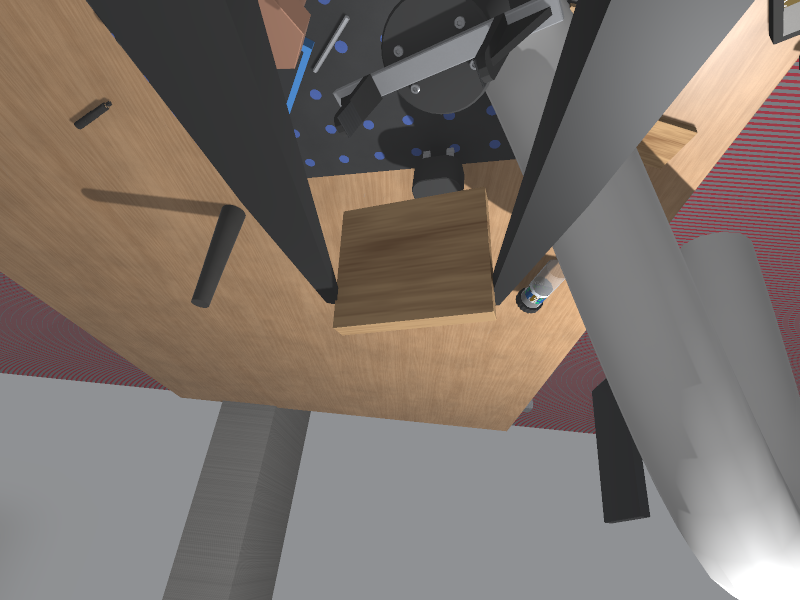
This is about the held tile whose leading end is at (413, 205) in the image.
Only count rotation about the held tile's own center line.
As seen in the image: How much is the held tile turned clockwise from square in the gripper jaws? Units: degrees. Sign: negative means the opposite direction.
-17
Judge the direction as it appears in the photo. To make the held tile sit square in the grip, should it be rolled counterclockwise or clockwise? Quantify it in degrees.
clockwise, 17°
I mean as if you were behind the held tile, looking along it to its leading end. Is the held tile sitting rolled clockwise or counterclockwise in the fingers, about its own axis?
counterclockwise
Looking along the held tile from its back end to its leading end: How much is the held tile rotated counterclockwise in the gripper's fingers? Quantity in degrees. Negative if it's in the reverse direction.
+17
